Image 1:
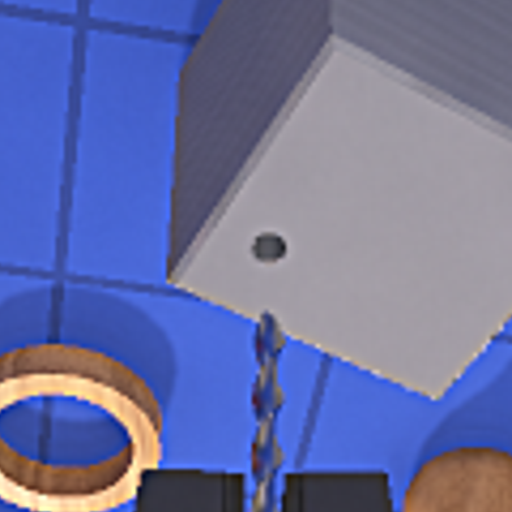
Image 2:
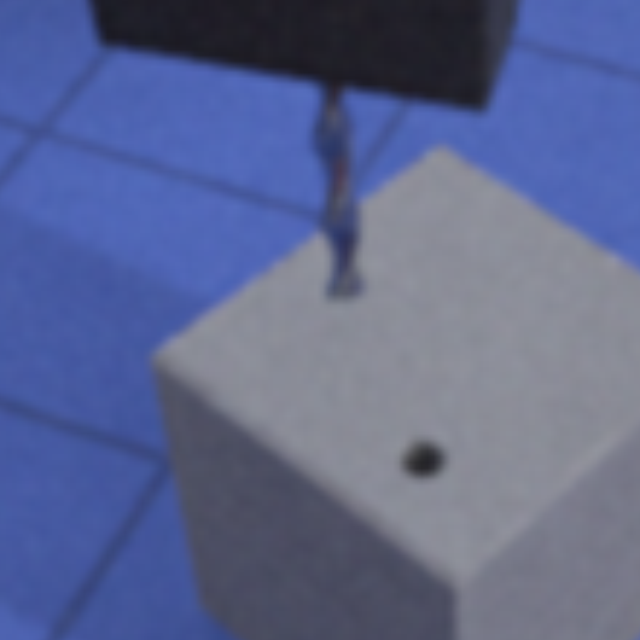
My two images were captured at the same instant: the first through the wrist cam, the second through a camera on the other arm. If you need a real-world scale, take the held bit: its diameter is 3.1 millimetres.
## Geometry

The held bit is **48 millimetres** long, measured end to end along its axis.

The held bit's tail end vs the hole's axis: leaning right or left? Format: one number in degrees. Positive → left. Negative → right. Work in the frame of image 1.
1
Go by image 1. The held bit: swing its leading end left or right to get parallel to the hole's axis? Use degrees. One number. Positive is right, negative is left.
-1
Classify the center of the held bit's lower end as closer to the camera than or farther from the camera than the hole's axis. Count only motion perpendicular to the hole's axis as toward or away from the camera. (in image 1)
Closer
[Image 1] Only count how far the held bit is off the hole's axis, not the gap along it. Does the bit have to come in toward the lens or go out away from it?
out
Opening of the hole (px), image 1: (268, 248)
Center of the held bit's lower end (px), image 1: (270, 322)
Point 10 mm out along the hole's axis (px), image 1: (268, 311)
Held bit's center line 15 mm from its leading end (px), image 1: (267, 432)
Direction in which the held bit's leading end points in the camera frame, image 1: [0.00, -0.79, 0.61]
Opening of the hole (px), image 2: (422, 458)
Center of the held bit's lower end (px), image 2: (344, 292)
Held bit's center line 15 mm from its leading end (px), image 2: (333, 143)
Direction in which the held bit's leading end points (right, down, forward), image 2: [-0.03, 0.62, 0.79]
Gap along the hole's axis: 18.1 mm
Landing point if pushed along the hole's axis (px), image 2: (355, 443)
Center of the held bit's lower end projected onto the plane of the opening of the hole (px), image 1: (270, 205)
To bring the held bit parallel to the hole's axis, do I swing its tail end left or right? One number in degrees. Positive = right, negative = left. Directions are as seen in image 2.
0
